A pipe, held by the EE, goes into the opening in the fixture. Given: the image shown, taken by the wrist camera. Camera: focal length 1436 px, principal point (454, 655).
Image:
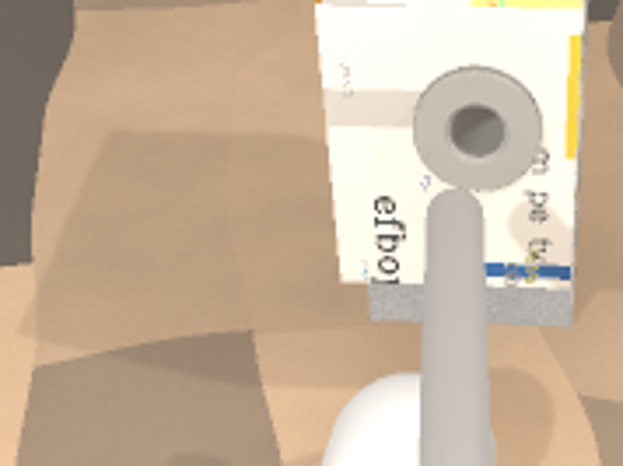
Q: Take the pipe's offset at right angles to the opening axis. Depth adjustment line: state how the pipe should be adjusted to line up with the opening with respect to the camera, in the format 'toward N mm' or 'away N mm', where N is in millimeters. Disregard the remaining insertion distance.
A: away 1.2 mm
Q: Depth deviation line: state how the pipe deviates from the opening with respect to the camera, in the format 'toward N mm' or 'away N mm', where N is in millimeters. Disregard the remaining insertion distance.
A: toward 1.2 mm
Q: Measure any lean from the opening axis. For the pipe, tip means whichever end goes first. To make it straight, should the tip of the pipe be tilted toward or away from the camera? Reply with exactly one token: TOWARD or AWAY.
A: TOWARD
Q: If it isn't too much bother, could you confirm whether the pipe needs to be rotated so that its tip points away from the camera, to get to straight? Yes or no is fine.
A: No
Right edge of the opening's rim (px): (503, 139)
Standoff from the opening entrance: 24.2 mm
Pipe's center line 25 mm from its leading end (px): (455, 307)
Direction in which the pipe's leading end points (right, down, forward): [0.00, -0.68, 0.73]
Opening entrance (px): (476, 134)
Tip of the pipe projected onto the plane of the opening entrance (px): (469, 126)
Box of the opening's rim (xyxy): [449, 109, 503, 159]
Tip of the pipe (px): (455, 215)
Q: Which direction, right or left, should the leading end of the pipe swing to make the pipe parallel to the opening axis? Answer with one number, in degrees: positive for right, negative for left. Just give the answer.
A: 4
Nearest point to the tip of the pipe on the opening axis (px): (463, 224)
